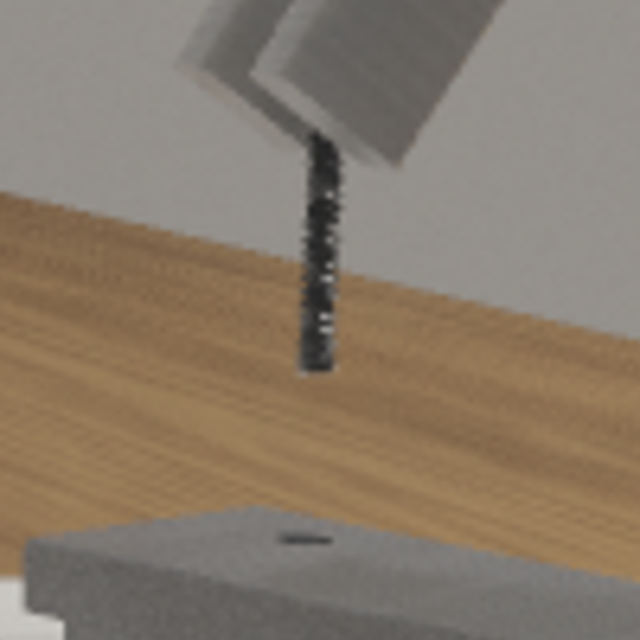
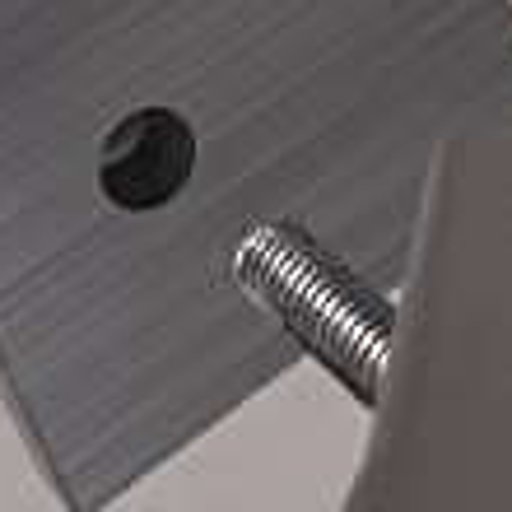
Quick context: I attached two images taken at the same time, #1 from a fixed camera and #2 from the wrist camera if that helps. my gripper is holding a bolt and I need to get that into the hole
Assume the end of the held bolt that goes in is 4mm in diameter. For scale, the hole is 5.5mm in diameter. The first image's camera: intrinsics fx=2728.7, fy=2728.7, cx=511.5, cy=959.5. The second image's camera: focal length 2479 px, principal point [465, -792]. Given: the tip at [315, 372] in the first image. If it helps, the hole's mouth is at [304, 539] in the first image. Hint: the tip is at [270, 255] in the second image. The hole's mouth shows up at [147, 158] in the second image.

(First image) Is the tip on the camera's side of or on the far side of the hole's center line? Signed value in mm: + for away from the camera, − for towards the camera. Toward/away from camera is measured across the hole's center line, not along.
-1
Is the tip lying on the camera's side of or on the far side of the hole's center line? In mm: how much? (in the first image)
Camera's side, 1 mm
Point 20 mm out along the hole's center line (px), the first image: [314, 328]
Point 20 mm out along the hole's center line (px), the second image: [305, 302]
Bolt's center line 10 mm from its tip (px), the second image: [363, 338]
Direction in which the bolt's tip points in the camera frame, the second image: [-0.48, 0.01, 0.88]
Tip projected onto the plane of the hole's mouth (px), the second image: [148, 146]
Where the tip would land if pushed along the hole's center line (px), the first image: [306, 540]
